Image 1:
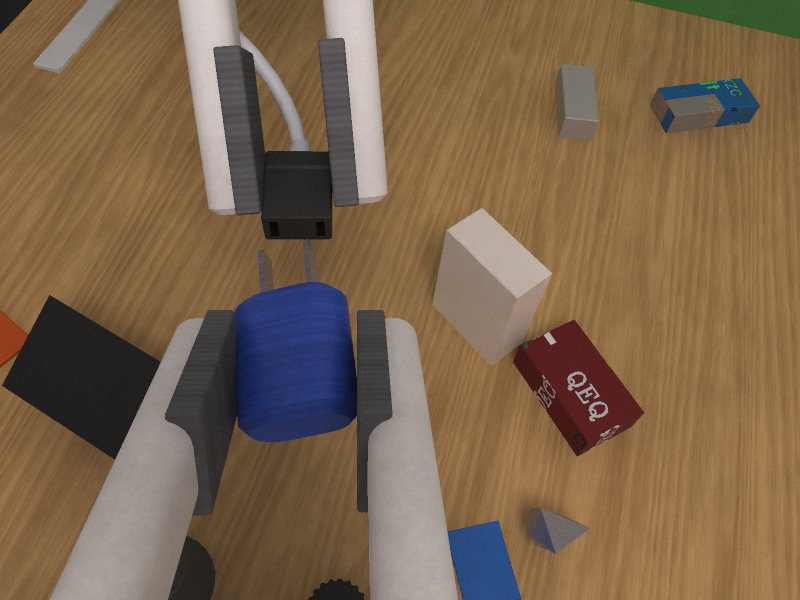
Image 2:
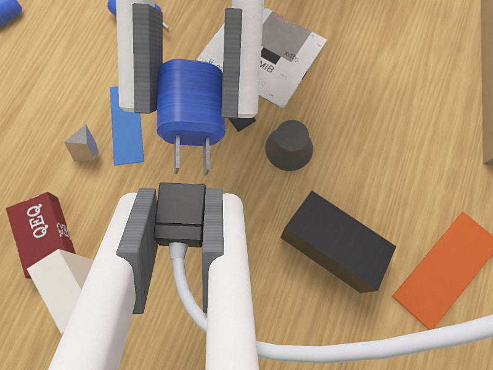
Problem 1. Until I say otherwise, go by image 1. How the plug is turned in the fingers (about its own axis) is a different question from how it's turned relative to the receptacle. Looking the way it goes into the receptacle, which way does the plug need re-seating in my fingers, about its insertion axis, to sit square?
Clockwise
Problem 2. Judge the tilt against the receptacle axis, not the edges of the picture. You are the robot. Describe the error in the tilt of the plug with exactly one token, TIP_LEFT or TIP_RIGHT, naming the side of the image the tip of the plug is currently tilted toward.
TIP_LEFT
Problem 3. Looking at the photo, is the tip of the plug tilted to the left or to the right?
To the left.
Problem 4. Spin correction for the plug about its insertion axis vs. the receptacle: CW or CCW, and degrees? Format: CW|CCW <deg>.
CW 15.5
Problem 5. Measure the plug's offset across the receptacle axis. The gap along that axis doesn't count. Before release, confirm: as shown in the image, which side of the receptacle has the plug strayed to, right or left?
Left
